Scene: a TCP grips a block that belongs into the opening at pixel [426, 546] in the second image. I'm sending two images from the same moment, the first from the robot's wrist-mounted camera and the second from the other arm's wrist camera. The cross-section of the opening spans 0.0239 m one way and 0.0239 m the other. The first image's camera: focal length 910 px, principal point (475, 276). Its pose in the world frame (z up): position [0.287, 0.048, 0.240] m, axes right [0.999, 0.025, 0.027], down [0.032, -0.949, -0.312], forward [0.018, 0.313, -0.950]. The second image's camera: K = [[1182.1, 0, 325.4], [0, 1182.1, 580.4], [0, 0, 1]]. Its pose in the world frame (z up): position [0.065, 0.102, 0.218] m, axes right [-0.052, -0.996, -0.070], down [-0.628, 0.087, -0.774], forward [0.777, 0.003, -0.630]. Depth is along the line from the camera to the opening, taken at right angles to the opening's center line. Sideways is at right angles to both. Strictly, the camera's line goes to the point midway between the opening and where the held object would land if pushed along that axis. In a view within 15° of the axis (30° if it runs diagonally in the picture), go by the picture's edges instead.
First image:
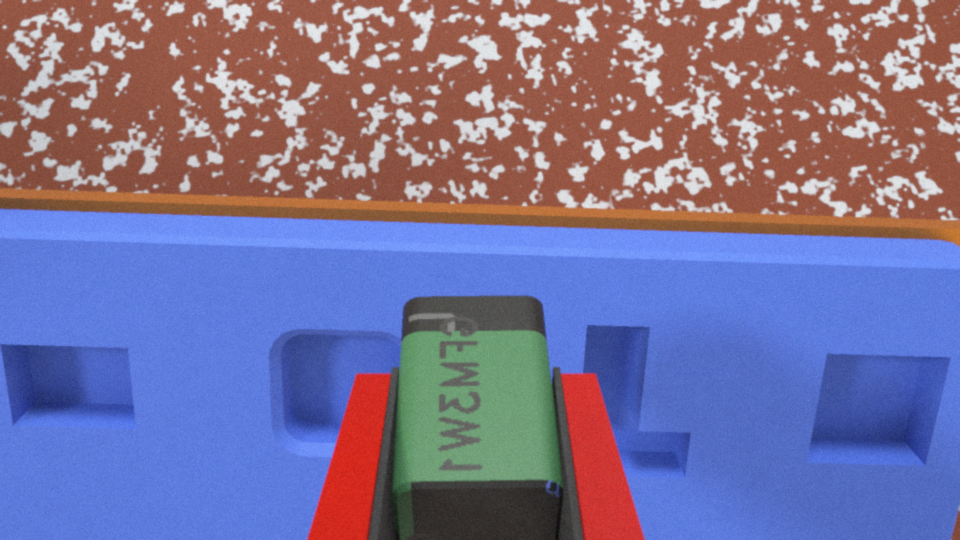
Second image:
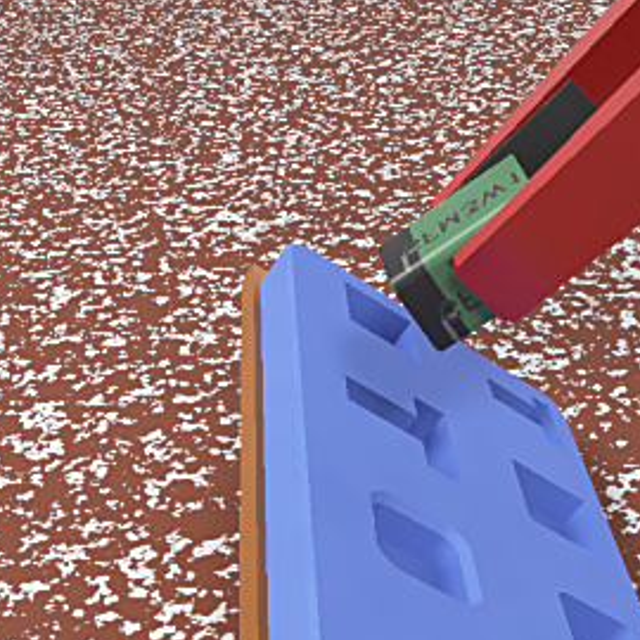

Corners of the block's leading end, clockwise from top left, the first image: (406, 296), (539, 295), (533, 385), (412, 386)
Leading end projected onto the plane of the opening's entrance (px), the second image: (312, 425)

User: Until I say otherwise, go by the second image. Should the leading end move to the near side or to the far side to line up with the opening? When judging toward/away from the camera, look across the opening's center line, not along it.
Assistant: Near side

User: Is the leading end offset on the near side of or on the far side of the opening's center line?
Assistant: Far side

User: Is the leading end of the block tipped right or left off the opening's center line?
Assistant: Left

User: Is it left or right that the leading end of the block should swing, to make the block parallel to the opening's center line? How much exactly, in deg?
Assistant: Right, 18 deg

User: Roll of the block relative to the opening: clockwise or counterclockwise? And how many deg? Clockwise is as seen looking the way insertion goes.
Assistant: Counterclockwise, 2 deg
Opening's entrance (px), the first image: (341, 395)
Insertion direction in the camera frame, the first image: [-0.01, -0.34, 0.94]

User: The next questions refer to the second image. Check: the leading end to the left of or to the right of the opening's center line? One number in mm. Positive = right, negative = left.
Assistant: -36
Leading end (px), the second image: (408, 300)
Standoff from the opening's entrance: 36 mm
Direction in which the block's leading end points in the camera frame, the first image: [-0.02, -0.66, 0.75]

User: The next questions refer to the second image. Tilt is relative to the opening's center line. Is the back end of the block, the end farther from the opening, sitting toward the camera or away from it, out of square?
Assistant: Away from it

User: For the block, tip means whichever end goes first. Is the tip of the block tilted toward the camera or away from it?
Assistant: toward

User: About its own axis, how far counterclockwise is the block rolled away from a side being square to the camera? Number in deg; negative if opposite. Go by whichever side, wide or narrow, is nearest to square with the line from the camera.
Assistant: 27
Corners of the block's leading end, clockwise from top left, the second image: (377, 246), (425, 312), (439, 354), (389, 286)
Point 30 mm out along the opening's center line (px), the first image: (317, 480)
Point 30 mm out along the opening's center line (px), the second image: (516, 446)
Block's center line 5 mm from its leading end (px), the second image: (428, 286)
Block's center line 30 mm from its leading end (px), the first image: (477, 514)
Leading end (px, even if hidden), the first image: (473, 343)
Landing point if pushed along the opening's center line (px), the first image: (472, 264)
